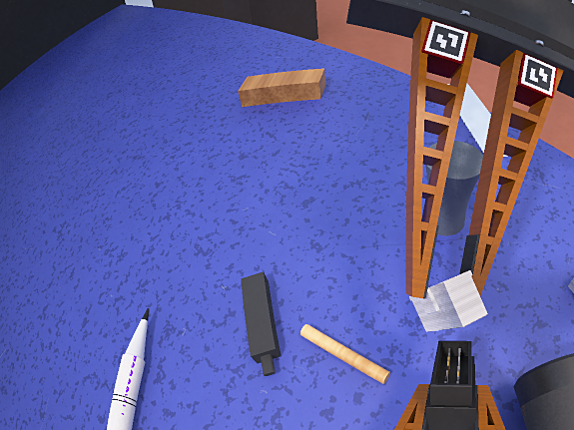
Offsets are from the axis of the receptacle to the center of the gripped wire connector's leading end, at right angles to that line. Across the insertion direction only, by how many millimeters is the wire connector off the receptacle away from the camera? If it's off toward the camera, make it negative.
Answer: +9 mm
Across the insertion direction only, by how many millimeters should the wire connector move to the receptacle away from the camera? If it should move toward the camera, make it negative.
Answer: -9 mm
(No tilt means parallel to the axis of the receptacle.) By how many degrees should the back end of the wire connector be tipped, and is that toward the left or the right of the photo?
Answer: 24.2°, toward the right.
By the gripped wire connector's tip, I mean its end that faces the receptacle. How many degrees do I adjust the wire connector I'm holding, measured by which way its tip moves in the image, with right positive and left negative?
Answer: -24.2°
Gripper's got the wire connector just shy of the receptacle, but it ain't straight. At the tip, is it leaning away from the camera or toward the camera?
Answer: Toward
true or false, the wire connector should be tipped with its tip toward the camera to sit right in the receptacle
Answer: false
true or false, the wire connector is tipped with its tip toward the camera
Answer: true
